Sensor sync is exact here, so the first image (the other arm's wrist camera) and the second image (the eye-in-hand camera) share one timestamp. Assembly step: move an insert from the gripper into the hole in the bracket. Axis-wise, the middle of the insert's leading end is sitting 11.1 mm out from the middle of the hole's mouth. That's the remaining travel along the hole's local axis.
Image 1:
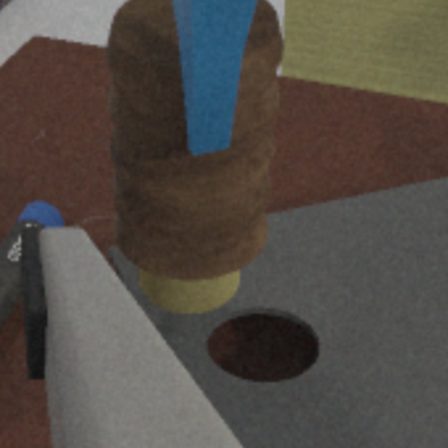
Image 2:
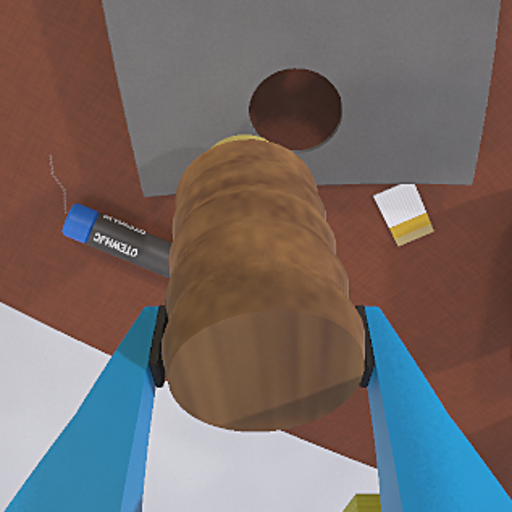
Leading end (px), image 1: [188, 280]
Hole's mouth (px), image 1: [262, 343]
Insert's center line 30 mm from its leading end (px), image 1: [190, 187]
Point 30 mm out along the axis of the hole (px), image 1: [267, 246]
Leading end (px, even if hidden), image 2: [243, 172]
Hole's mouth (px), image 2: [295, 112]
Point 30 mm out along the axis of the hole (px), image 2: [303, 155]
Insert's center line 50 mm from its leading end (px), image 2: [256, 287]
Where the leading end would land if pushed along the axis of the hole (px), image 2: [244, 155]
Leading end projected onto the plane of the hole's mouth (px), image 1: [188, 313]
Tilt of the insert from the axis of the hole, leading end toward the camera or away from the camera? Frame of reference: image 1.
Away
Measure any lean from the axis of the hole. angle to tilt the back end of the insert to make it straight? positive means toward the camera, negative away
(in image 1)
-5°
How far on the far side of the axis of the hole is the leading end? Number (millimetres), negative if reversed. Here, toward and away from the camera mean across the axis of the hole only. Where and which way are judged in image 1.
10.2
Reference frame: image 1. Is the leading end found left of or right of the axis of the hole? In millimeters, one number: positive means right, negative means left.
-18.3
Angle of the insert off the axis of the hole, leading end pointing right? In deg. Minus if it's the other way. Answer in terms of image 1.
-1
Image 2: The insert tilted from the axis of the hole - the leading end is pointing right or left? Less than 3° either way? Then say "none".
Left
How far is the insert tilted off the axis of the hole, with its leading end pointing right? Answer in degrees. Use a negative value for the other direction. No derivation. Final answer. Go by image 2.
-5
